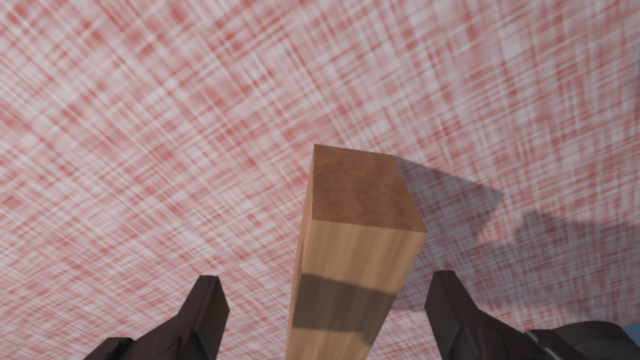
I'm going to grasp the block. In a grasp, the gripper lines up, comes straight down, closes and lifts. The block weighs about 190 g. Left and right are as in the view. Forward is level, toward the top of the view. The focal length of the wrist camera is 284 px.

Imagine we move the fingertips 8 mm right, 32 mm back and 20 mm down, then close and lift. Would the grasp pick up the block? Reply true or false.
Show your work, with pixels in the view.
Open fingertips: (263, 297) and (416, 294)
Their height above the table: 55 mm
Way in: clear.
The fingers overlap it by 9 mm from their tips.
Width at the pads: 48 mm
Once gripped, the pads press on it about 10° from head-on.
Weight: about 190 g
Center of mass: (338, 260), 1 mm horizontally from the middle of where it's gripped
The pads can hold that.
Answer: true
